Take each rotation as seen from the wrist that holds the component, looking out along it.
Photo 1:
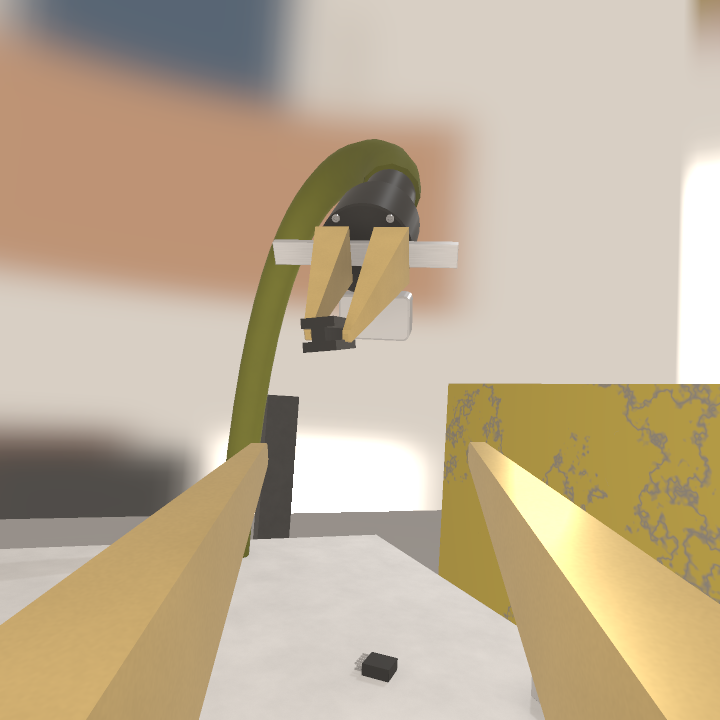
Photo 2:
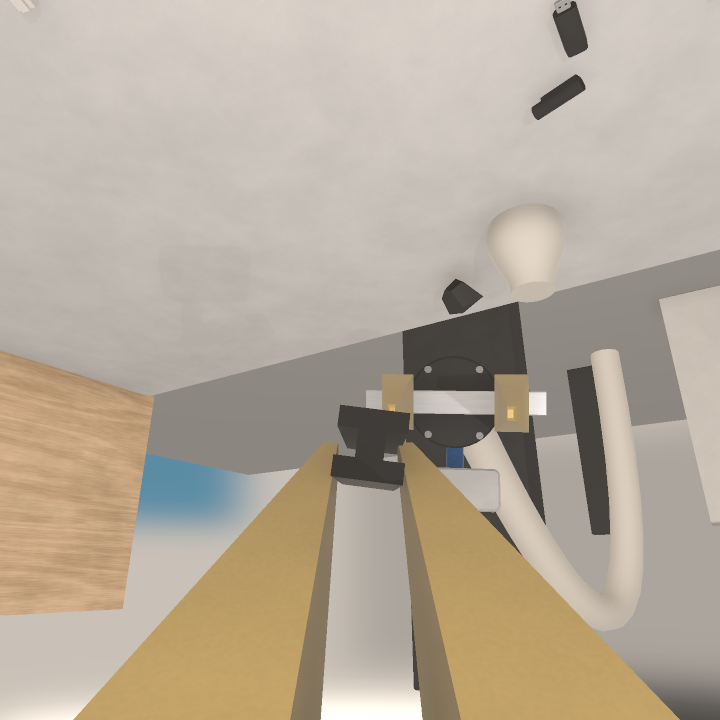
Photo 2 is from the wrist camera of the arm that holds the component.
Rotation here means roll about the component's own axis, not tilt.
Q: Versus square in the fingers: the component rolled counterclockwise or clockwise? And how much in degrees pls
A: 7° clockwise
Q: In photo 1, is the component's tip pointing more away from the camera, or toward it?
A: Toward
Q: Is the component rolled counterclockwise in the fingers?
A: No
